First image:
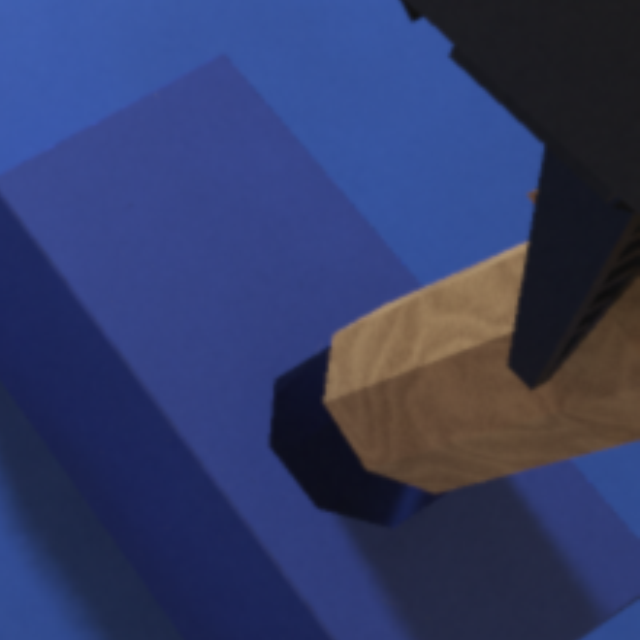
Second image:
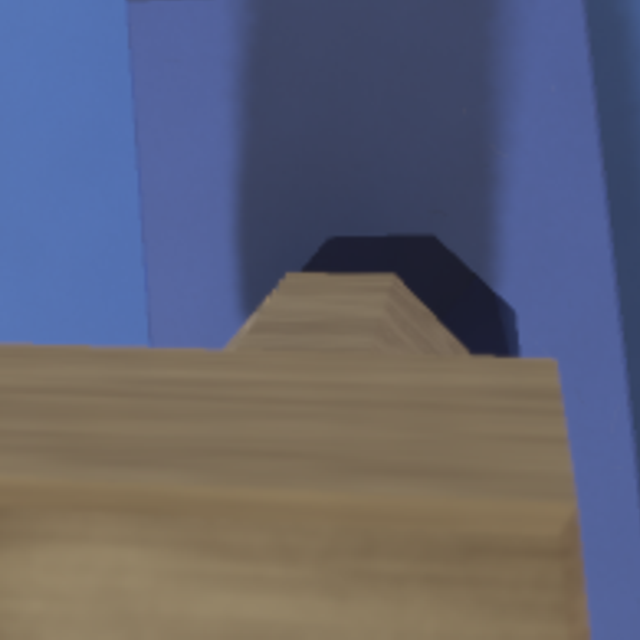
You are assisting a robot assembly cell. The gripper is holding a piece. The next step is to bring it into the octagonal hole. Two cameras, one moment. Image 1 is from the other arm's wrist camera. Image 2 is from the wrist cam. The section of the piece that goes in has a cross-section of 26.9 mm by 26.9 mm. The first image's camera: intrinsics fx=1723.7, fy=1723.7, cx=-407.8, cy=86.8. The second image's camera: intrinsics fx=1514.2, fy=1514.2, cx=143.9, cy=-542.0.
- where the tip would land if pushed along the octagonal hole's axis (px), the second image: [348, 374]
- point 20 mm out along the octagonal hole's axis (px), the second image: [399, 463]
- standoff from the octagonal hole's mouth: 10.6 mm
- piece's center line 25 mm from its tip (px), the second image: [322, 501]
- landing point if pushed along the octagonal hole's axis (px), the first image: [381, 419]
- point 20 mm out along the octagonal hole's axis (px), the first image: [414, 393]

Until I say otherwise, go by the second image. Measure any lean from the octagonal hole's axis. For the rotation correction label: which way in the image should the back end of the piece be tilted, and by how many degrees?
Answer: Right, 5°

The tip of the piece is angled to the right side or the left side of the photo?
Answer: It is angled to the right side.

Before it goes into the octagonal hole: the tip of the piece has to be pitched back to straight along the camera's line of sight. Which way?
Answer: Toward the lens

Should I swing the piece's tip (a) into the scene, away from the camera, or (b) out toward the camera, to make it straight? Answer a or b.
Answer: b
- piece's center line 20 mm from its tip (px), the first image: [494, 367]
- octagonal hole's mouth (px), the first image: [359, 435]
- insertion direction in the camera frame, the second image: [0.13, 0.15, 0.98]
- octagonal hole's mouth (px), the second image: [392, 370]
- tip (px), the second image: [349, 421]
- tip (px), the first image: [410, 397]

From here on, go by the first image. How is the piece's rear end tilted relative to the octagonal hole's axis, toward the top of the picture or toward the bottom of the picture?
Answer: down

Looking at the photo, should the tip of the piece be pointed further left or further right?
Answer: It should be pointed further right.
